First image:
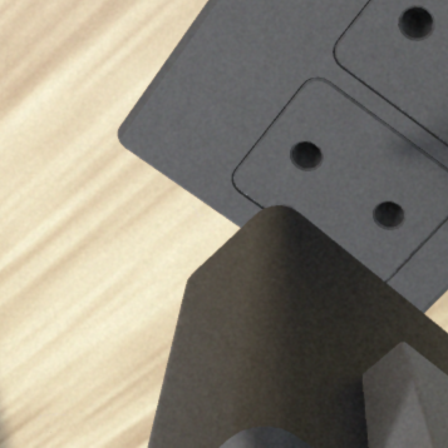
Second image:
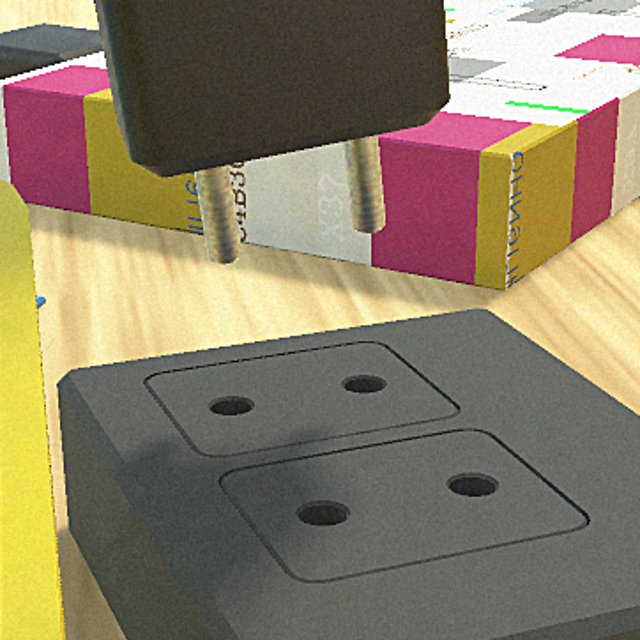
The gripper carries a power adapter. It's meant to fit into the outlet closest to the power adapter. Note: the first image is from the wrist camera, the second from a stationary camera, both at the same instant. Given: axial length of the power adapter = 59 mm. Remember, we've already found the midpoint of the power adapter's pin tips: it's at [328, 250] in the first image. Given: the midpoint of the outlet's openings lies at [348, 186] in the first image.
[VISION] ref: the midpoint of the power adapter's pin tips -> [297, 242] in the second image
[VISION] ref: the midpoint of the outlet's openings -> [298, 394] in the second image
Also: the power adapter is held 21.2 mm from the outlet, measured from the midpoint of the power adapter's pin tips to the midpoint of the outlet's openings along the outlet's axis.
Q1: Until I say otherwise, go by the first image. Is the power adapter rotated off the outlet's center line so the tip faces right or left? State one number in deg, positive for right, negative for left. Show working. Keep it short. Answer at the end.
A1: Tip at [328, 250]
30 mm back along its center line: [333, 385]
If it were straight, that would be at [286, 384]
The difference has a component of 44.5 px right
At about 8.02 px/mm, that's 44.5 / 8.02 = 5.5 mm
Its back end leans asin(5.5 / 30) = 11° that way, so its tip points left
Final answer: -11
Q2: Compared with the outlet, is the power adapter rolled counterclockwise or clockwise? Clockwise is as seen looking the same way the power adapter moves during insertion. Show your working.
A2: Across its tip, its midline runs from [318, 258] to [337, 241]
Matched to the outlet, that would run from [320, 259] to [335, 240]
So it's rolled about 9° clockwise
Final answer: Clockwise
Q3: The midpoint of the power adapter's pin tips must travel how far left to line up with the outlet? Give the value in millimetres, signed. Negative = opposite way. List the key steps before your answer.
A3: Tip at [328, 250], outlet at [348, 186]
Gap along the axis ≈ 21.2 mm
Pushed straight in, it lands at [347, 185]
Its miss has a component of 0.5 px left
Scale that way ≈ 5.46 px/mm
Offset = 0.5 / 5.46 = 0.1 mm
Final answer: -0.1
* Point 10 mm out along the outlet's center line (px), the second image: [297, 324]
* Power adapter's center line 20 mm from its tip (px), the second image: [279, 95]
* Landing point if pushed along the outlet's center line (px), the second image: [299, 394]
